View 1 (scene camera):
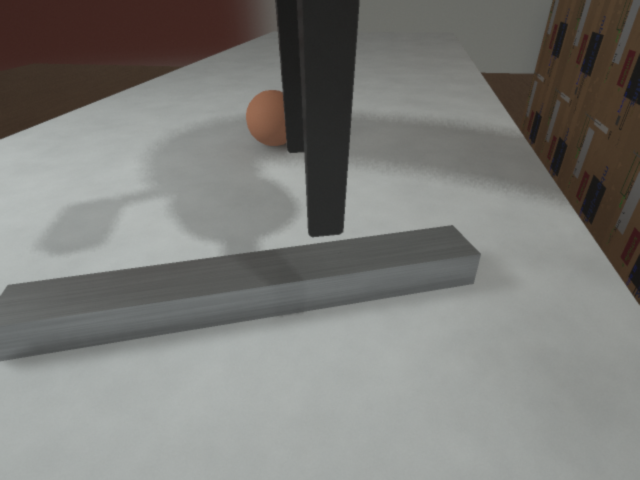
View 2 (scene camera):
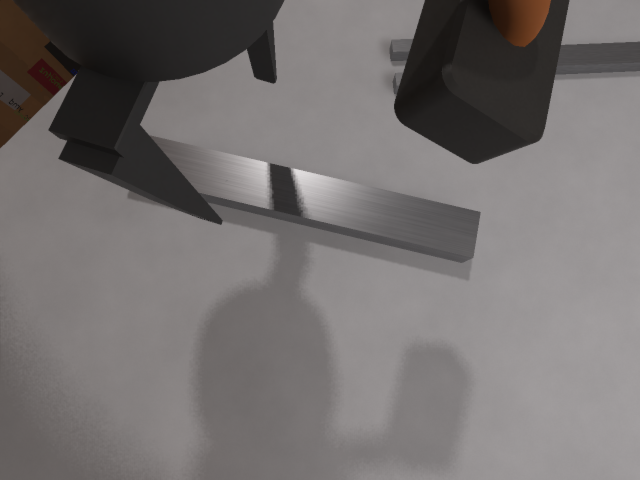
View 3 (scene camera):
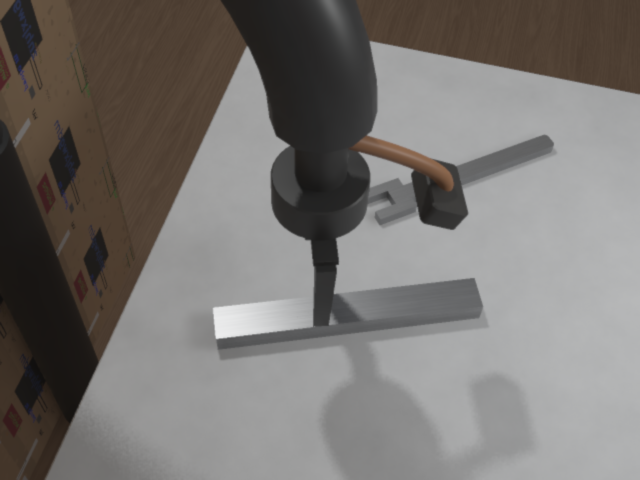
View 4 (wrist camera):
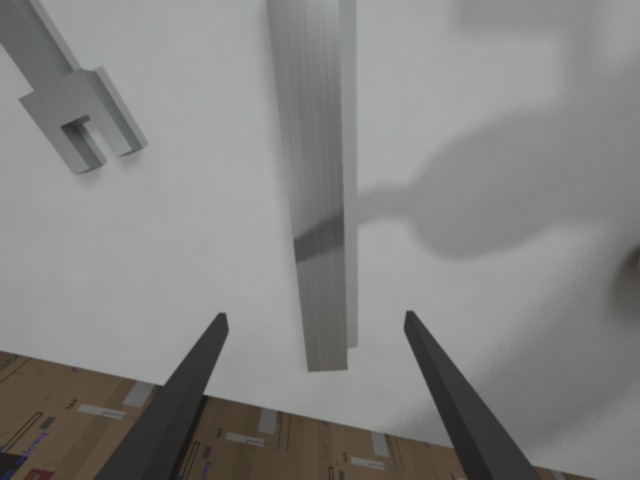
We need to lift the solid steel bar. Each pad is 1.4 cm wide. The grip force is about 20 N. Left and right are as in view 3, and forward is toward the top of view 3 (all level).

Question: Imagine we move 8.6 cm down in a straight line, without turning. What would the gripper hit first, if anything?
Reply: The table
